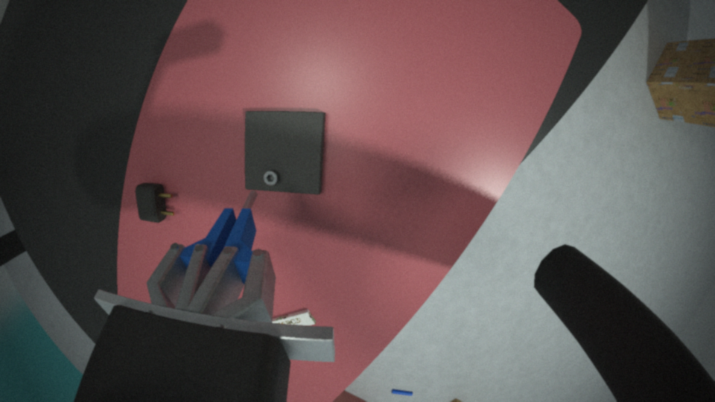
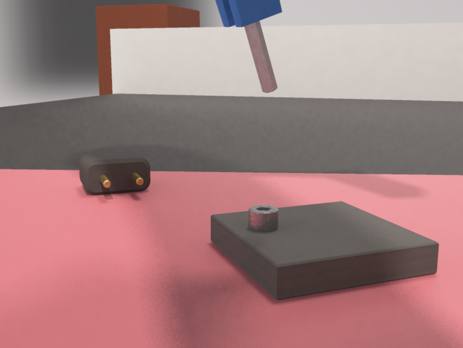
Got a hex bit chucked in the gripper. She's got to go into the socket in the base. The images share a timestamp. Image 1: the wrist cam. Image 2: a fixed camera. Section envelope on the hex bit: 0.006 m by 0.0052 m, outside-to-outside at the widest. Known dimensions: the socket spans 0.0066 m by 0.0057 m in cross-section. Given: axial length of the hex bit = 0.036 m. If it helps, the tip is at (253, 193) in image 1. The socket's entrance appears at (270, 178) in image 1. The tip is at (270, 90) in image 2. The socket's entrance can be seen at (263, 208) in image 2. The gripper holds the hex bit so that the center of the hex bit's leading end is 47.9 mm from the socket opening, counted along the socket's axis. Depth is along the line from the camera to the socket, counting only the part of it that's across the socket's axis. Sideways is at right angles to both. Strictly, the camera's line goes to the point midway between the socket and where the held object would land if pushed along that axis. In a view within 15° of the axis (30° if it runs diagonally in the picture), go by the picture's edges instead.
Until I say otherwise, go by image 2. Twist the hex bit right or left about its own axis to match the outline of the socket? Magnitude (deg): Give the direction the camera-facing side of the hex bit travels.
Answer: Hard to tell from this view: somewhere between 14° left and 16° right. I'd look again from closer, or from another side.
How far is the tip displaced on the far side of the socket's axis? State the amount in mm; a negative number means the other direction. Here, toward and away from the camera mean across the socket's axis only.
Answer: -4.6
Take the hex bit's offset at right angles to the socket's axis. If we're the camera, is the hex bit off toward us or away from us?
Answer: toward us
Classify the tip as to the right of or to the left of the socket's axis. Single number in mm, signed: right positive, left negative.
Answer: 2.1
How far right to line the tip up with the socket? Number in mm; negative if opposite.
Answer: -2.1
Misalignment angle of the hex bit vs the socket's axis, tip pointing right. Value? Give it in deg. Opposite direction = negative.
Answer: 16
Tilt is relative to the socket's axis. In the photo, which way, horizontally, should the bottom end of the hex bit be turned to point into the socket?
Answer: Left
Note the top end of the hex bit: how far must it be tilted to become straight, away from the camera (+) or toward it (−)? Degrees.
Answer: 12°
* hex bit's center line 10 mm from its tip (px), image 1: (249, 202)
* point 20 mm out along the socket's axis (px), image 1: (261, 183)
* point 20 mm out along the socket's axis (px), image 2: (264, 160)
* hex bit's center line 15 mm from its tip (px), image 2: (259, 52)
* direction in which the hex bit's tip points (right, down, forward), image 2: [0.29, 0.89, 0.36]
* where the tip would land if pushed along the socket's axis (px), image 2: (268, 211)
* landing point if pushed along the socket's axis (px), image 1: (275, 178)
